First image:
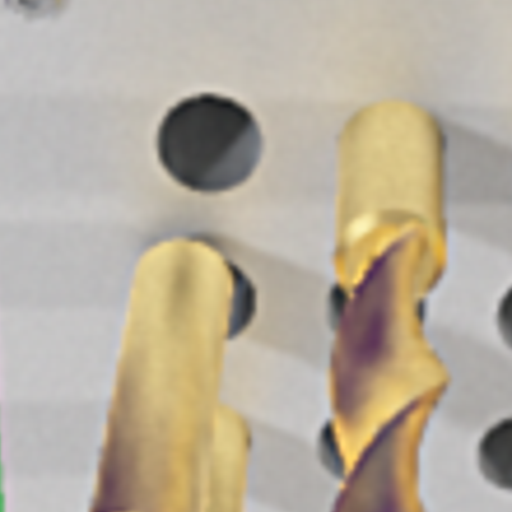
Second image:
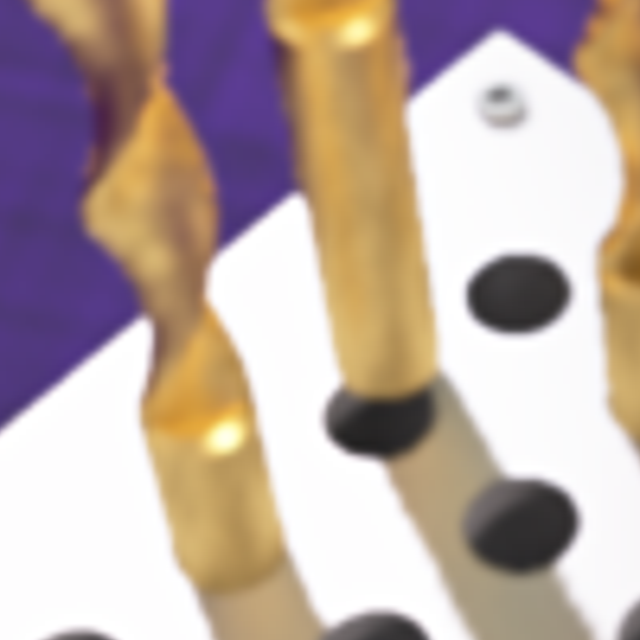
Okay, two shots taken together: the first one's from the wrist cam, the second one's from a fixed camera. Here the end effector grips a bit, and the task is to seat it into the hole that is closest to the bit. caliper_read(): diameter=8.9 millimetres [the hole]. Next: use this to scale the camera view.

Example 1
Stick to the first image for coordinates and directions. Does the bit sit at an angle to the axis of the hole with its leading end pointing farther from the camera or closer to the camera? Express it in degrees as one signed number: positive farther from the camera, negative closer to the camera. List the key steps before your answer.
Leading end at [183, 279]
20 mm back along its center line: [162, 414]
If it were straight, that would be at [164, 416]
The difference has a component of 2.0 px closer to the camera
At about 10.4 px/mm, that's 2.0 / 10.4 = 0.2 mm
Its rear end leans asin(0.2 / 20) = 1° that way, so its leading end points farther from the camera
=> 1
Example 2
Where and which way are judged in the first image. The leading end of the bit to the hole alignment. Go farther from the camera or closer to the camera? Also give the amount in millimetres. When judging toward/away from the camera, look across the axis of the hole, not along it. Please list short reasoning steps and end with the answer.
The first image: leading end at [183, 279], hole at [206, 301]
The second image: leading end at [388, 357], hole at [377, 414]
Let g be the gap along the axis, d the offset away from the first image's camera, and s the offset to the right in the first image
s ≈ -2.2 mm
In the first image it looks -1.6 mm out along the axis: 0.54 g + 0.84 d + 0.01 s = -1.6
In the second image it looks 4.0 mm out along the axis: 0.6 g - 0.41 d - 0.69 s = 4.0
Solving: g = 2.0 mm, d = -3.2 mm
=> Farther, 3.2 mm
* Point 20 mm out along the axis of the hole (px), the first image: [189, 436]
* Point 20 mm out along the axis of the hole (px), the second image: [347, 245]
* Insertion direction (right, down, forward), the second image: [0.01, 0.64, 0.77]
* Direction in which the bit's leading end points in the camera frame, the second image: [0.00, 0.65, 0.76]
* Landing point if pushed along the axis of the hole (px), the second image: [391, 374]
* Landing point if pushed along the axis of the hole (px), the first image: [185, 267]
